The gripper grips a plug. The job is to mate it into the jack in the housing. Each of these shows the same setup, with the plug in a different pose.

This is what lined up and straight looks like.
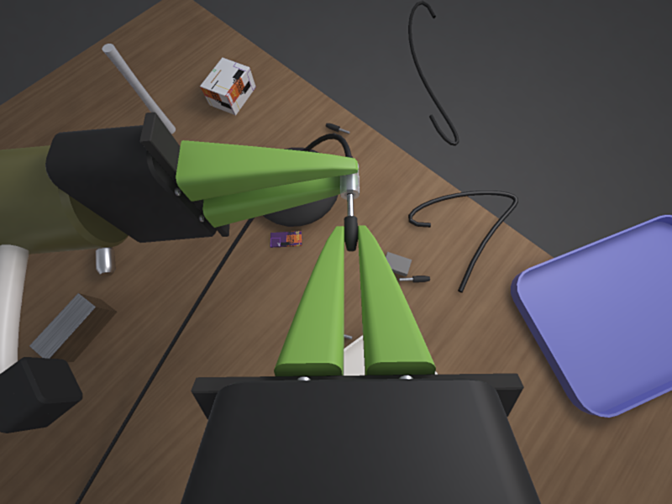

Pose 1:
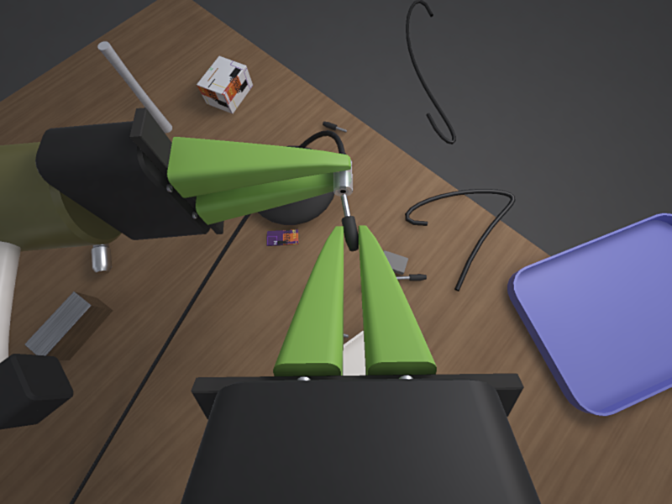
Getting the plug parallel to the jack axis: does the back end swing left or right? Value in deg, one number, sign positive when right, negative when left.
-9
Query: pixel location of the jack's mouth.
[343, 191]
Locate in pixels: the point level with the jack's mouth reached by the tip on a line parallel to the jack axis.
[343, 192]

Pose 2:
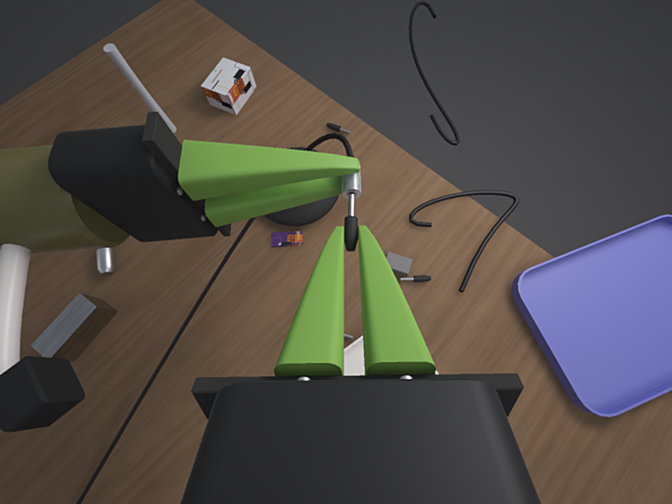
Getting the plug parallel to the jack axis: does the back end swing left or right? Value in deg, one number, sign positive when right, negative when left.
+2
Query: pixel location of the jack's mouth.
[351, 194]
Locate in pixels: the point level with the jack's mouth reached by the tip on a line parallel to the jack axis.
[351, 194]

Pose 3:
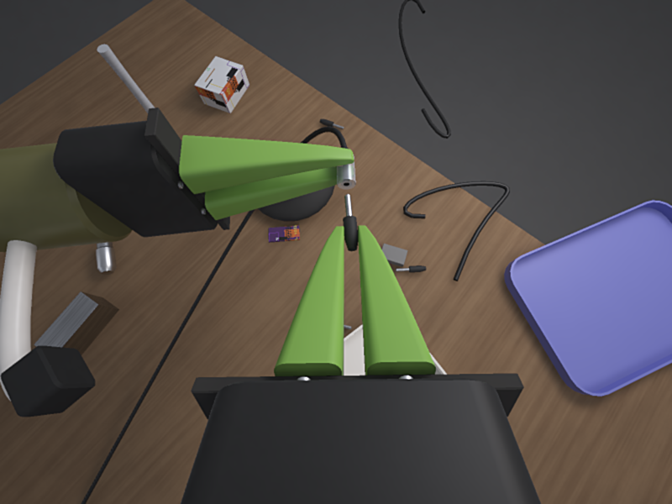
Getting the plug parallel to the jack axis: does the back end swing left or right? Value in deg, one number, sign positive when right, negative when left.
-2
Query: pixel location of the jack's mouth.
[346, 184]
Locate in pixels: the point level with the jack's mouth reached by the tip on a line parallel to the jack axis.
[346, 180]

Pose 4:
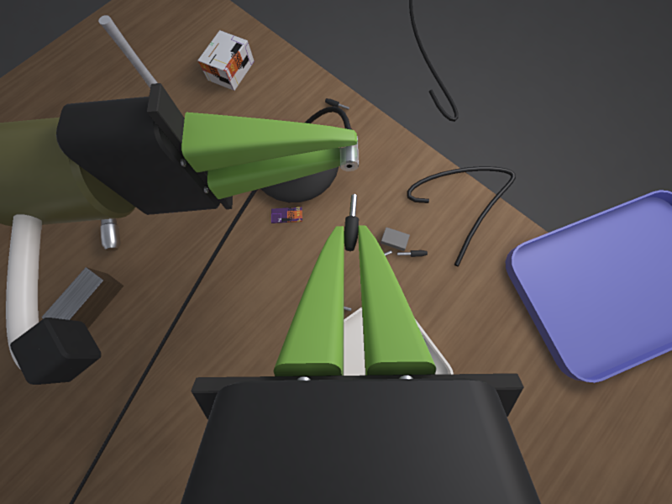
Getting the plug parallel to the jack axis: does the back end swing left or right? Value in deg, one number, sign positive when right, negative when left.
+5
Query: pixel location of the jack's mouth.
[349, 166]
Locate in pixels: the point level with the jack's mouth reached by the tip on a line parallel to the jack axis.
[353, 166]

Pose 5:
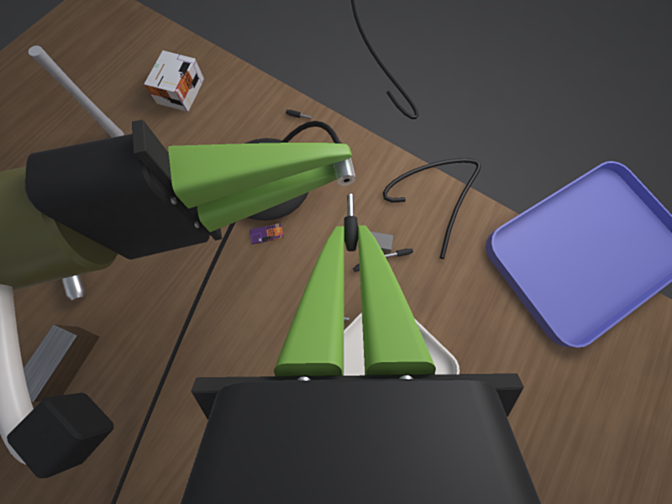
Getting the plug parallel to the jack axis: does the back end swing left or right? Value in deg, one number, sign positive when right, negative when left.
+10
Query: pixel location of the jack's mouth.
[346, 180]
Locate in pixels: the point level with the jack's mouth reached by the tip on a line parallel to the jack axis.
[346, 180]

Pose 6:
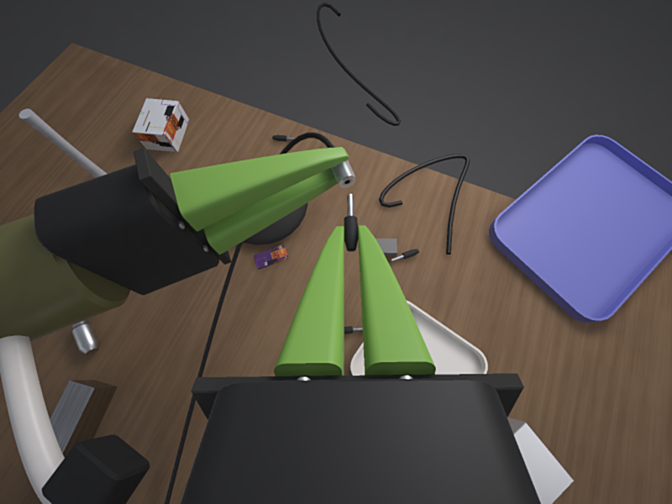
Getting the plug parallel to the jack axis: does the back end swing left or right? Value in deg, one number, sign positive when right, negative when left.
+19
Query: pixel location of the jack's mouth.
[347, 181]
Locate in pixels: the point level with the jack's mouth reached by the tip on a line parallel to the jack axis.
[344, 181]

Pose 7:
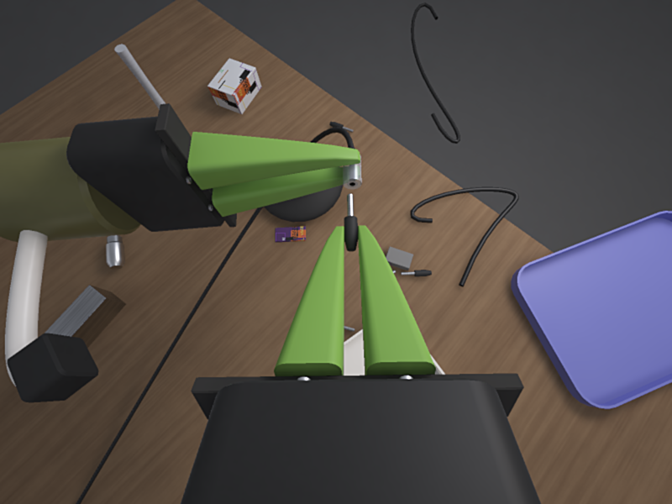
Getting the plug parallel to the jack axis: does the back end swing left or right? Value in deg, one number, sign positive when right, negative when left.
0
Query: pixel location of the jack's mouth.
[352, 184]
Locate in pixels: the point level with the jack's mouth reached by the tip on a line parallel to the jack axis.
[349, 179]
